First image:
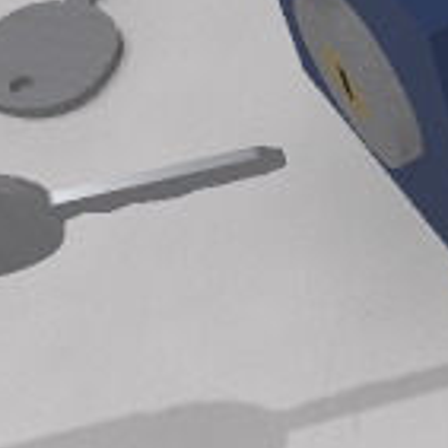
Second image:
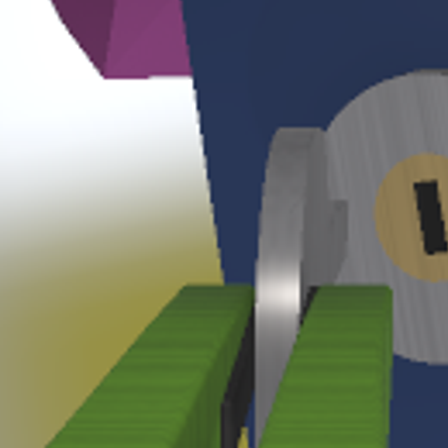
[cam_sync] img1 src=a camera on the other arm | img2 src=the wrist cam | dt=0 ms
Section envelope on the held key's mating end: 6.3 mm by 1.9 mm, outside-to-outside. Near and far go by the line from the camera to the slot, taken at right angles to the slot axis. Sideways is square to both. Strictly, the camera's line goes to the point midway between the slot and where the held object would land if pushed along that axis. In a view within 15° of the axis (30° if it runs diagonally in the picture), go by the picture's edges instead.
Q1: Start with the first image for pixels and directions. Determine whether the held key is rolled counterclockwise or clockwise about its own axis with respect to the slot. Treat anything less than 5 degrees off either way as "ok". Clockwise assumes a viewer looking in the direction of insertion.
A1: Clockwise

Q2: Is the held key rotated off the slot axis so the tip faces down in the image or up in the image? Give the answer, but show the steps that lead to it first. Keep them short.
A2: Tip at [284, 157]
30 mm back along its center line: [54, 209]
If it were straight, that would be at [74, 272]
The difference has a component of 65.4 px up in the image
At about 7.68 px/mm, that's 65.4 / 7.68 = 8.5 mm
Its rear end leans asin(8.5 / 30) = 16° that way, so its tip points down in the image
So: Down

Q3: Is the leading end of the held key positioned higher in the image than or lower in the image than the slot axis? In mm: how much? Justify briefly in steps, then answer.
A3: Tip at [284, 157], slot at [346, 83]
Gap along the axis ≈ 12.4 mm
Pushed straight in, it lands at [363, 113]
Its miss has a component of 34.5 px down in the image
Scale that way ≈ 7.19 px/mm
Offset = 34.5 / 7.19 = 4.8 mm
So: Lower, 4.8 mm

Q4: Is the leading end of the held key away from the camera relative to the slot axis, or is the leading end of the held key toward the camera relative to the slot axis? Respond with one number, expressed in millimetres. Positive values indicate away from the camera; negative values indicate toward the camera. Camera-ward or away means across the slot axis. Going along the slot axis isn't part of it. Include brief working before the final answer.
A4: The first image: tip at [284, 157], slot at [346, 83]
The second image: tip at [338, 216], slot at [431, 217]
Let g be the gap along the axis, d the offset away from the first image's camera, and s the offset downward in the first image
s ≈ 4.8 mm
In the first image it looks 12.1 mm out along the axis: 0.98 g + 0.18 d = 12.1
In the second image it looks 7.7 mm out along the axis: 0.42 g - 0.76 d + 0.49 s = 7.7
Solving: g = 12.4 mm, d = -0.2 mm
So: -0.2

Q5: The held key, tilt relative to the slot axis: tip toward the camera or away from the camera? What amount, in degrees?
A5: Toward, 13 degrees

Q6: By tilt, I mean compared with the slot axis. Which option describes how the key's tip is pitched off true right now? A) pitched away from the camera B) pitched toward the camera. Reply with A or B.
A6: B

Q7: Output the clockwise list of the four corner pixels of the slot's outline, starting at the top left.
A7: [336, 61], [345, 72], [355, 104], [346, 93]

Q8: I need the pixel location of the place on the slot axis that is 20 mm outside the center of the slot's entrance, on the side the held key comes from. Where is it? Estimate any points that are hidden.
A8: [214, 154]

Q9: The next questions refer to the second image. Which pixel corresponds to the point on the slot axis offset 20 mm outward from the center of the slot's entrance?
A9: [345, 262]

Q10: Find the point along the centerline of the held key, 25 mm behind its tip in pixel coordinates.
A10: [315, 264]

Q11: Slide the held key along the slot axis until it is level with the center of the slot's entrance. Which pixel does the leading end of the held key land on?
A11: [391, 191]
